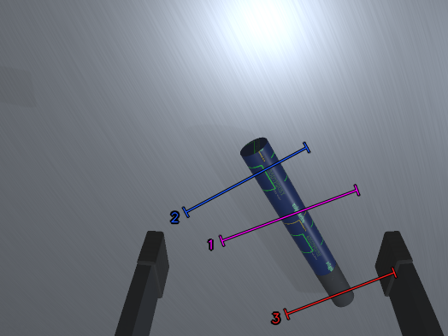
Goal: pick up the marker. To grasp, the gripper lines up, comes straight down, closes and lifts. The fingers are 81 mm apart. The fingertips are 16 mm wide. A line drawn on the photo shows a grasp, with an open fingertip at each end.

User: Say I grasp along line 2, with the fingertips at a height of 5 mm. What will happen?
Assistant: It's held firmly, and lifts cleanly.
